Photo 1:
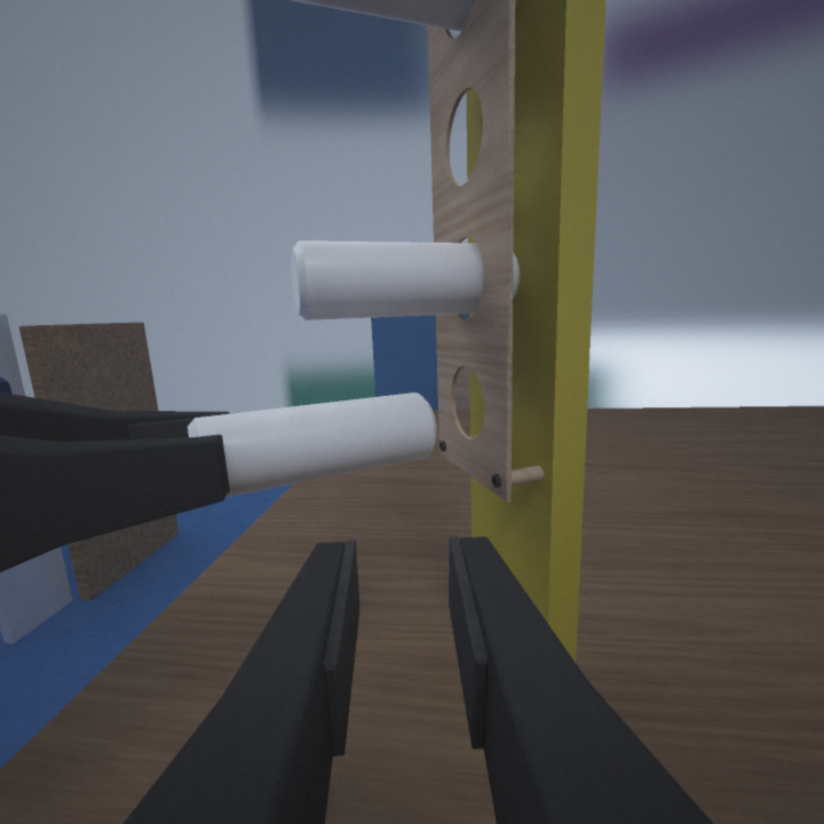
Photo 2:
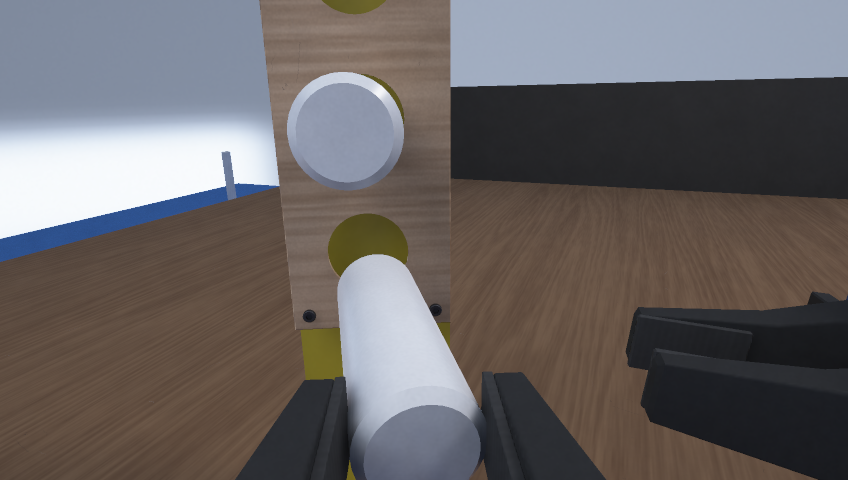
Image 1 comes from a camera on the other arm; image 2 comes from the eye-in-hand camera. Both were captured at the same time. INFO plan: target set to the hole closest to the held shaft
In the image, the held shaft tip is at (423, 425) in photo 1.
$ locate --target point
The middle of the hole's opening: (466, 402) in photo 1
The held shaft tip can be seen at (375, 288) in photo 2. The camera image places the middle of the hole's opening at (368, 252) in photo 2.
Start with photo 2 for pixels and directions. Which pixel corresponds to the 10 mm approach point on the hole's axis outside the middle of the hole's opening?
(366, 262)

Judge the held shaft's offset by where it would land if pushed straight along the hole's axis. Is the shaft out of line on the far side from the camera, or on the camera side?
On the far side from the camera, 5 mm.

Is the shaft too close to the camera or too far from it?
Too far

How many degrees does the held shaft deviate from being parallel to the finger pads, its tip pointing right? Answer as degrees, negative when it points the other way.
-10

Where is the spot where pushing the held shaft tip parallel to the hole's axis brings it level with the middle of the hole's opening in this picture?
(376, 267)

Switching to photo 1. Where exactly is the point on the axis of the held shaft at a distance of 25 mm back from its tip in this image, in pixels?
(353, 435)

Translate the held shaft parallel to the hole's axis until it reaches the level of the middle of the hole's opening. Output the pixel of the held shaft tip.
(469, 419)

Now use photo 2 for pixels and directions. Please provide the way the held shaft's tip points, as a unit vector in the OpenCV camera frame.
[-0.20, -0.27, 0.94]

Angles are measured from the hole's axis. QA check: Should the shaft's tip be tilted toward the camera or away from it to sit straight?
The tip should be tilted 2° toward the camera.

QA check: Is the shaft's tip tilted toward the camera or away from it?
The tip is tilted 2° away from the camera.

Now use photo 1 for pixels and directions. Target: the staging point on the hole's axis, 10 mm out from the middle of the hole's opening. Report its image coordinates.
(440, 405)

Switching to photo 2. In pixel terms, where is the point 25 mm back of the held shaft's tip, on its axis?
(386, 325)

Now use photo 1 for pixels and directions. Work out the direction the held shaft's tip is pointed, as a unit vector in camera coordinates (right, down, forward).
[0.89, -0.12, 0.44]
